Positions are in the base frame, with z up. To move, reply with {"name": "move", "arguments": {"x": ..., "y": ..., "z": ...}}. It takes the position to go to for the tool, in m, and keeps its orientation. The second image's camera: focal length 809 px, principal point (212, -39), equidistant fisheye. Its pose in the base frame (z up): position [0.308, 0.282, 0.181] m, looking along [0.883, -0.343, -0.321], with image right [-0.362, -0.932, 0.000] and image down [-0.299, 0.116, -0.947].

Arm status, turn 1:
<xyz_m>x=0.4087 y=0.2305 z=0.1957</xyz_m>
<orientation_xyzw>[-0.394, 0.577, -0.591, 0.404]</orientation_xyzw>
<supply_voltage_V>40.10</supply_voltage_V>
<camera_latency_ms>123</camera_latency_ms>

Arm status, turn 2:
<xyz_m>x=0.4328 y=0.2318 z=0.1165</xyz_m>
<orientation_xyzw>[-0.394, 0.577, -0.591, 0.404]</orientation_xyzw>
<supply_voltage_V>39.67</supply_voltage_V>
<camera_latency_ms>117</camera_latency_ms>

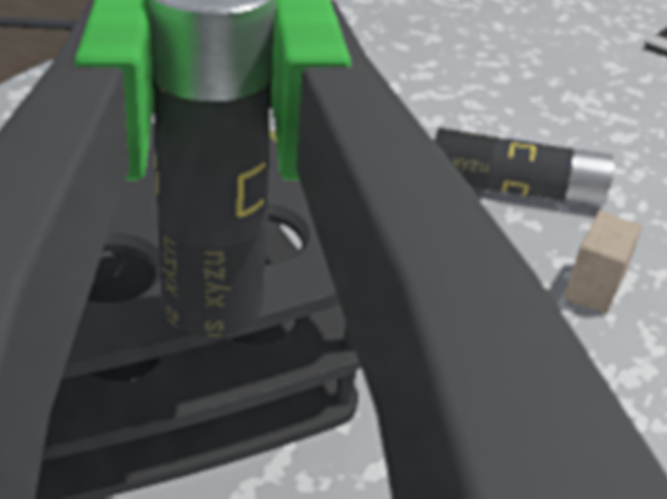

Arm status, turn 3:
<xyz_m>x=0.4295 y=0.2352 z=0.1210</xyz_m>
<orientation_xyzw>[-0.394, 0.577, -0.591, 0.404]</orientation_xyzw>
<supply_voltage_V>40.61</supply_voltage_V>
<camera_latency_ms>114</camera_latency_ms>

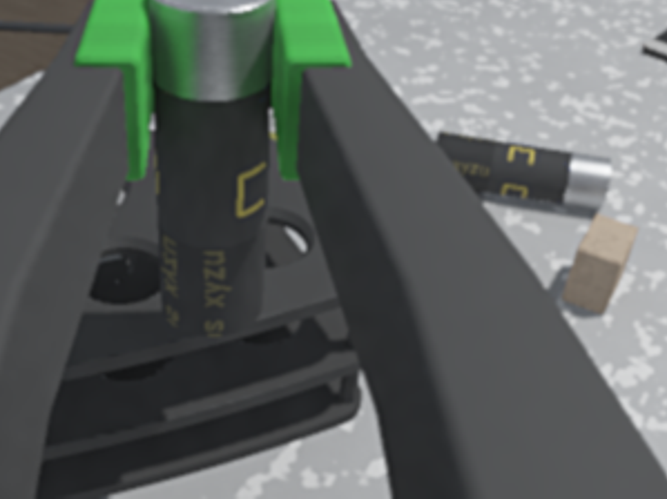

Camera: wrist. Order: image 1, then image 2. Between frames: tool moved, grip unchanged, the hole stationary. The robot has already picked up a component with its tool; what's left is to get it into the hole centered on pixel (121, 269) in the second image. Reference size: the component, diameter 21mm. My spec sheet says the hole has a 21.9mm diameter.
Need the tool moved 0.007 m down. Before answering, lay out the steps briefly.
Now at x=0.4295 y=0.2352 z=0.1210
Move by x=0.0000 y=0.0000 z=-0.0070
x: 0.4295 + 0.0000 = 0.4295
y: 0.2352 + 0.0000 = 0.2352
z: 0.1210 - 0.0070 = 0.1140
So: {"name": "move", "arguments": {"x": 0.4295, "y": 0.2352, "z": 0.1140}}
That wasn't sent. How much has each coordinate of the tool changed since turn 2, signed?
x=-0.0033 y=0.0034 z=0.0045
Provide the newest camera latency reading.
114 ms
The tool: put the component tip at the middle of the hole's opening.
{"name": "move", "arguments": {"x": 0.4596, "y": 0.2468, "z": 0.1097}}
